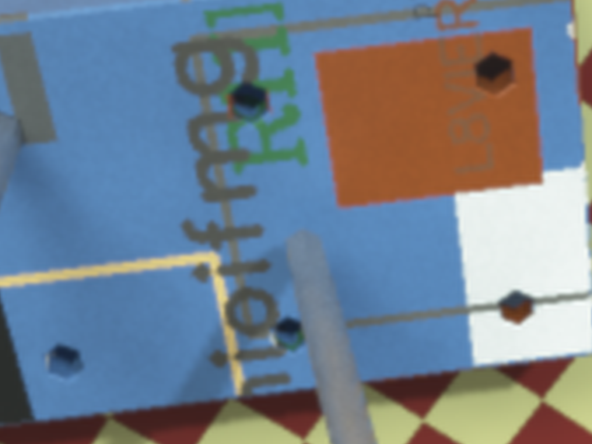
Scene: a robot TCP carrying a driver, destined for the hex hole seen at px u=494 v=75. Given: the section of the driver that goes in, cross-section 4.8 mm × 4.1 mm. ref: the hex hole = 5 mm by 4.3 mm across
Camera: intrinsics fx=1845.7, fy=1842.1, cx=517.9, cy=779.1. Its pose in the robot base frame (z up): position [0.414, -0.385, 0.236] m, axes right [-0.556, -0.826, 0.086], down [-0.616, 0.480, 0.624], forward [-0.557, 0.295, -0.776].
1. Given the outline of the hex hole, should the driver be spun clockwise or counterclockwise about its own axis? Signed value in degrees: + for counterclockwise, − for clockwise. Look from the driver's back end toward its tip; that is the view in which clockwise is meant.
+5
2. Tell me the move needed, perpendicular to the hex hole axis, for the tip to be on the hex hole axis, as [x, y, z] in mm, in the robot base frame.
[1.8, -29.6, 0.0]
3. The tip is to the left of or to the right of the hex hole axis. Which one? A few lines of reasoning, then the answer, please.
Tip at [303, 245], hex hole at [494, 75]
Gap along the axis ≈ 4.8 mm
Pushed straight in, it lands at [303, 230]
Its miss has a component of 204.8 px left
Scale that way ≈ 8.34 px/mm
Offset = 204.8 / 8.34 = 24.6 mm
=> left
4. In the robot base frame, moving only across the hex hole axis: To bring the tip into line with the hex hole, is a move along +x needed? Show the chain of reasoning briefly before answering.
Move right ≈ 24.5 mm, along [-0.51, -0.86, 0.00]
Move to the far side ≈ -16.7 mm, along [-0.86, 0.51, 0.00]
x: 24.5 × -0.51 + -16.7 × -0.86 = 1.9 mm
=> yes
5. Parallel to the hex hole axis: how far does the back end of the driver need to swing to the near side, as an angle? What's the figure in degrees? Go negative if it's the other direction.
+4
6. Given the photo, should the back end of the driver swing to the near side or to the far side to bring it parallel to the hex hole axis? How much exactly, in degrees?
4° to the near side
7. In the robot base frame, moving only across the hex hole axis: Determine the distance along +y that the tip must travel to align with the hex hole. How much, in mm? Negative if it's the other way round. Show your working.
Move right ≈ 24.5 mm, along [-0.51, -0.86, 0.00]
Move to the far side ≈ -16.7 mm, along [-0.86, 0.51, 0.00]
y: 24.5 × -0.86 + -16.7 × 0.51 = -29.6 mm
=> -29.6
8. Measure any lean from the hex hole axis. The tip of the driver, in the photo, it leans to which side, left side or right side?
left
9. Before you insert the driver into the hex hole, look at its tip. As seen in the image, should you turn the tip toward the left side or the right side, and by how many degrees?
The right side, 6 degrees
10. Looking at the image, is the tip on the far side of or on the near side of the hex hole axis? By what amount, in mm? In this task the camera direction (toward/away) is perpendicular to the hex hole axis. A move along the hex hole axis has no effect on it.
16.7 mm to the far side
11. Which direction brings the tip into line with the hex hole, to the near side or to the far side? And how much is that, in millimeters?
16.7 mm to the near side
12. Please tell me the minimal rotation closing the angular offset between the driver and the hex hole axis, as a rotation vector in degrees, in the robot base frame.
[-3, 7, 0]
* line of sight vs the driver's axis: 27°
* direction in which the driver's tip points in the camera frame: [-0.20, -0.67, 0.72]
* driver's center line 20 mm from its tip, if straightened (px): [302, 316]
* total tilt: 8°
